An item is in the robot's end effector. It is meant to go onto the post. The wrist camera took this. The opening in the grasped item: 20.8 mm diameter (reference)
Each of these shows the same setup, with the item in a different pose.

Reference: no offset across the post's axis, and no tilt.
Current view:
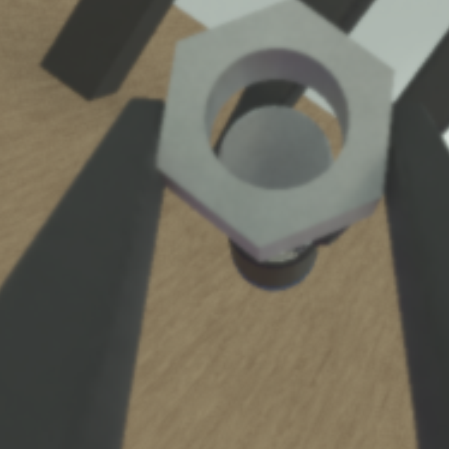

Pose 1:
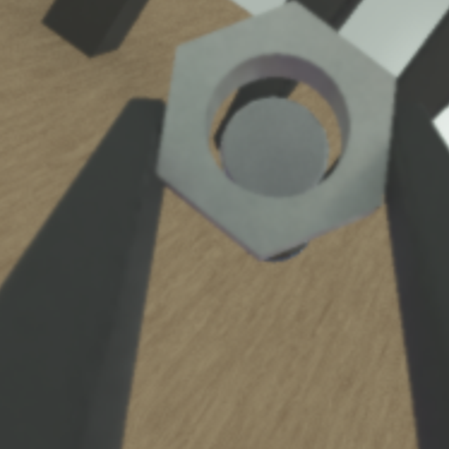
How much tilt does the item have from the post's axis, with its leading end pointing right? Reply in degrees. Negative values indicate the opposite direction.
-1
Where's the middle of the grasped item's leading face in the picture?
x=275, y=141
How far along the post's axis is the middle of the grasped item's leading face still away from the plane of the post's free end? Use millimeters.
Can't tell exactly from nearly end-on: probably 11 to 32 mm. A side view would settle it.

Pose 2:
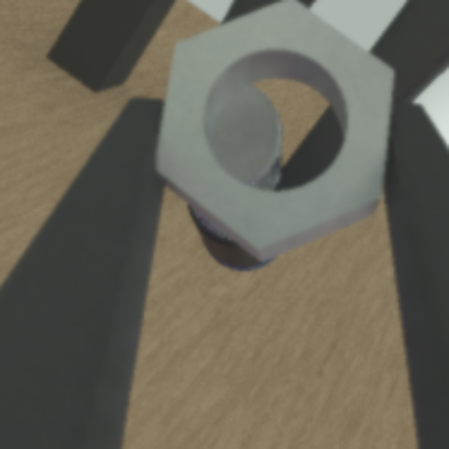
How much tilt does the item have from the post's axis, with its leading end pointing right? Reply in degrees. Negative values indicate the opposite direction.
1
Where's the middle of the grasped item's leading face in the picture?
x=277, y=142
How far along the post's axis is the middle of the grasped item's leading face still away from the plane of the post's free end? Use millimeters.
Can't tell exactly from nearly end-on: probably 0 to 16 mm. A side view would settle it.

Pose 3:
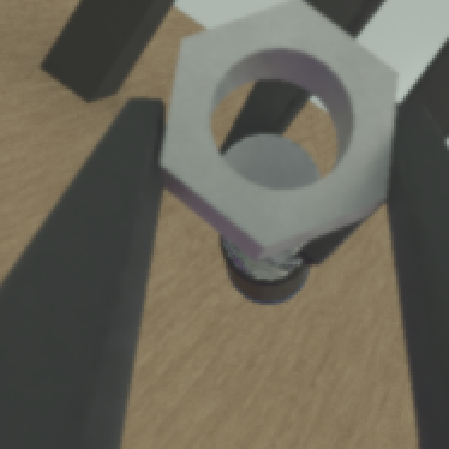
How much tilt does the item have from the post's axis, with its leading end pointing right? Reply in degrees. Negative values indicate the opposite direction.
-5
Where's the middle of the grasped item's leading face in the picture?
x=271, y=142
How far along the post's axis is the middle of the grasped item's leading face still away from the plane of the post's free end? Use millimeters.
Can't tell exactly from nearly end-on: probably 11 to 32 mm. A side view would settle it.

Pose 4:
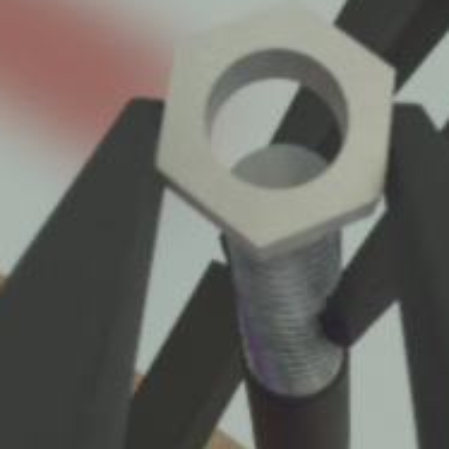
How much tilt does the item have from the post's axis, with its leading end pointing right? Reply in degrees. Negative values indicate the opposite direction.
-1
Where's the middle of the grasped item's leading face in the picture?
x=276, y=143
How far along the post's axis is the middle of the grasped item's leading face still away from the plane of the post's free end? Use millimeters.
8.6 mm

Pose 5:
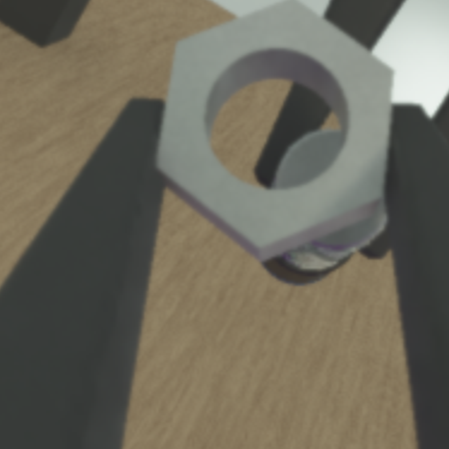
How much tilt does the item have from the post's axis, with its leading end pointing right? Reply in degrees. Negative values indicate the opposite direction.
2
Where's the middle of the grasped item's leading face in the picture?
x=276, y=143
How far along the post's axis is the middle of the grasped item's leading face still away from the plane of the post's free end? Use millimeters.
Can't tell exactly from nearly end-on: probably 0 to 13 mm. A side view would settle it.

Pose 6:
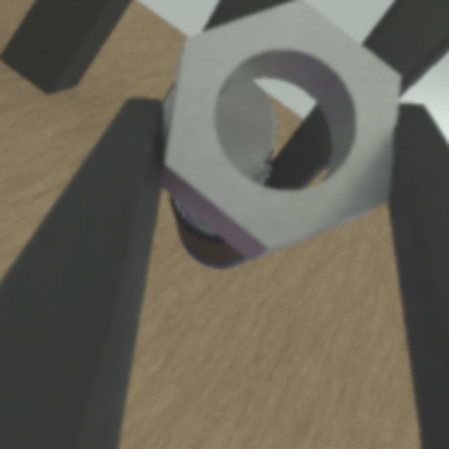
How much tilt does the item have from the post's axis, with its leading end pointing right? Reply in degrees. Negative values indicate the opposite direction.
-7
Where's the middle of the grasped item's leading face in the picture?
x=267, y=142
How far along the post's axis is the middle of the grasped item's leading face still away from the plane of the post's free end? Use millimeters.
Can't tell exactly from nearly end-on: probably 0 to 14 mm. A side view would settle it.

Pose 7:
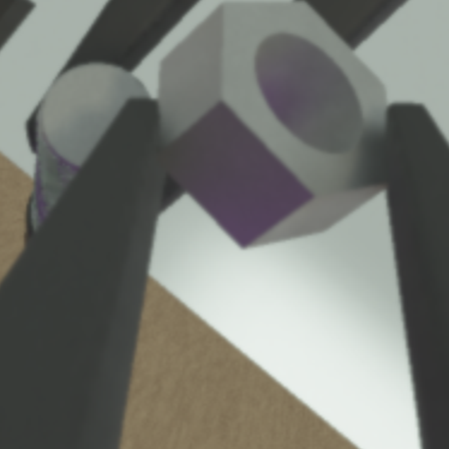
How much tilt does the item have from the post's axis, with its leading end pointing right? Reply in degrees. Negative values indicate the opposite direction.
-21
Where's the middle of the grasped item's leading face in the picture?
x=240, y=147
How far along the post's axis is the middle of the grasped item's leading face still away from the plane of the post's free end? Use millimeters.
11.6 mm
